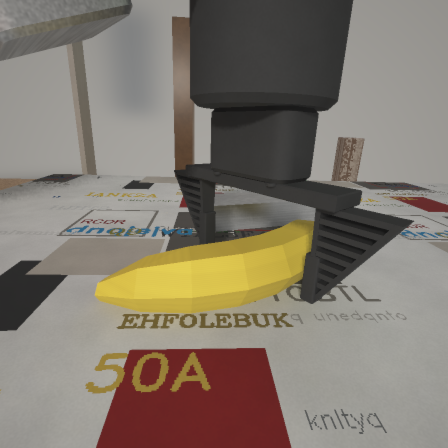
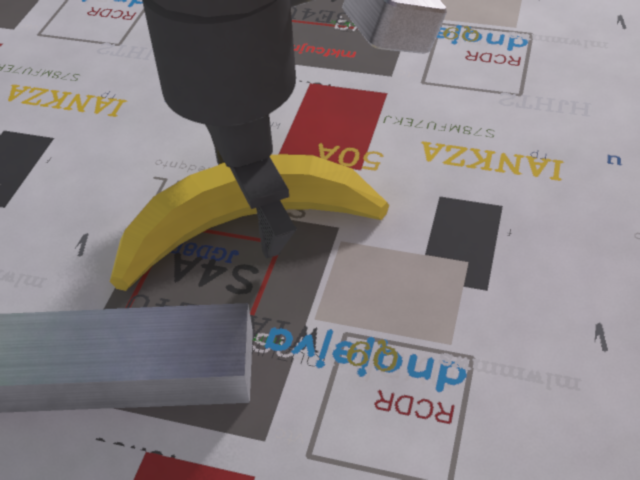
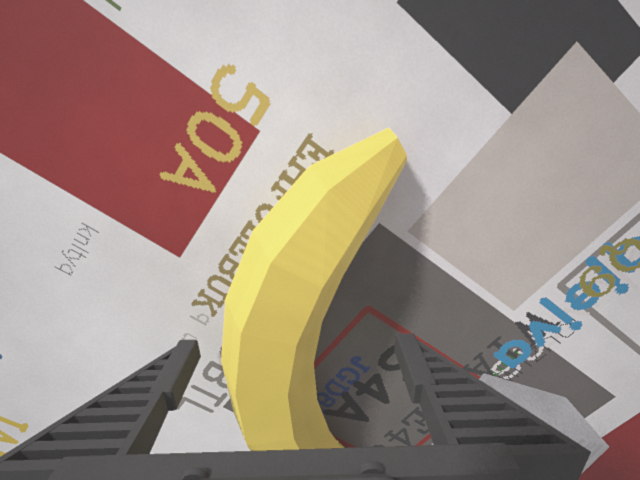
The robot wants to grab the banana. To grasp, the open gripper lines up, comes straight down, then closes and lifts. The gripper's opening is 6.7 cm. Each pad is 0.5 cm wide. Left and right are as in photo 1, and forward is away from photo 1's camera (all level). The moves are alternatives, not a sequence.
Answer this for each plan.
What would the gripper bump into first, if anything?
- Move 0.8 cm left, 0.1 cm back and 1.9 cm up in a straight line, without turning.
Nothing
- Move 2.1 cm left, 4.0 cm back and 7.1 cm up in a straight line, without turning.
Nothing
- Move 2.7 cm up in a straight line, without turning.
Nothing
